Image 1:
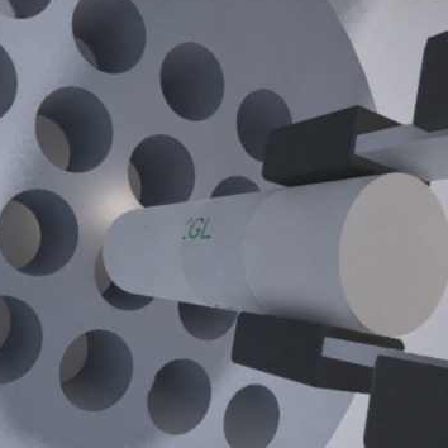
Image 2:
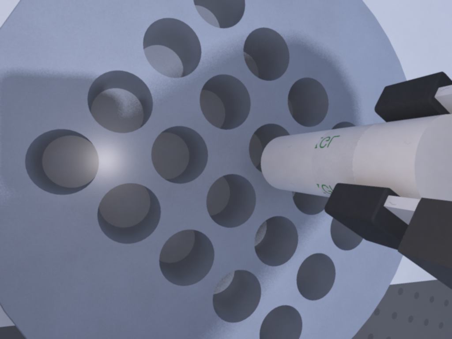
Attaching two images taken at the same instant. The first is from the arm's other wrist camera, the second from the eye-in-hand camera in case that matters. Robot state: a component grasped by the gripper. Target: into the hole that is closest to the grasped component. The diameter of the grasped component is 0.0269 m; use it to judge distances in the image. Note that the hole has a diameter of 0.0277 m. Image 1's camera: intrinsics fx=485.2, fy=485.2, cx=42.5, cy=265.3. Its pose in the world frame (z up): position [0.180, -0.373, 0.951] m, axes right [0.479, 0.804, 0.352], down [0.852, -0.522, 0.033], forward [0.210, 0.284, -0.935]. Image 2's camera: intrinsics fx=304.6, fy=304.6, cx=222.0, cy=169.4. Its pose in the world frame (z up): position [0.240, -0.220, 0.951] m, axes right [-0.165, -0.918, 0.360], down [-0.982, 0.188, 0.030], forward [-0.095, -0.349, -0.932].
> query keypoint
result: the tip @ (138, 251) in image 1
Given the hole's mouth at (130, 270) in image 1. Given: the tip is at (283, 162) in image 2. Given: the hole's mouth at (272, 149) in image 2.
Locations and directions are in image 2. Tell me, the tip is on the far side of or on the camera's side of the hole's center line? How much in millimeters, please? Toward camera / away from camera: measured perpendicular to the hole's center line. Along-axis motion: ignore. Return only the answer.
0.4 mm to the far side
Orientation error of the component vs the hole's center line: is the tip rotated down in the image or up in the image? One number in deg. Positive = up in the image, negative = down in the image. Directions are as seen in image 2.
0
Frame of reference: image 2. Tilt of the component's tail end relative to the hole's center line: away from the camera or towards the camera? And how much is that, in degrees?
0 degrees
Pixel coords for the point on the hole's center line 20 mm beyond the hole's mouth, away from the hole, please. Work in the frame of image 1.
(165, 273)
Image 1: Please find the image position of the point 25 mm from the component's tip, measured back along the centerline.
(188, 252)
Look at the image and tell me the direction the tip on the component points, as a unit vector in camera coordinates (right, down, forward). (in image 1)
[-0.35, -0.04, 0.94]
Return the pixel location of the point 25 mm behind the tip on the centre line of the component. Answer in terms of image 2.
(315, 163)
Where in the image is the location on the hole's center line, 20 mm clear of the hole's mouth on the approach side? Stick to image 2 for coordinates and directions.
(293, 147)
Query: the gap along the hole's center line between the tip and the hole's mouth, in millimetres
10.2
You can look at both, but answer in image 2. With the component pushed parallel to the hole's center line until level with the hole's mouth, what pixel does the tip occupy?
(272, 162)
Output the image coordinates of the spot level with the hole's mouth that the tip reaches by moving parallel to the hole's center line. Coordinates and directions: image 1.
(122, 251)
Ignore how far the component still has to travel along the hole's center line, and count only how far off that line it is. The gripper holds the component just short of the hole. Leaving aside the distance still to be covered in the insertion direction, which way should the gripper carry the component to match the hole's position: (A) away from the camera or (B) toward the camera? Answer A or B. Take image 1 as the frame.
A
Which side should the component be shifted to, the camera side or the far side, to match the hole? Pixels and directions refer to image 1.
The far side, 3.4 mm.
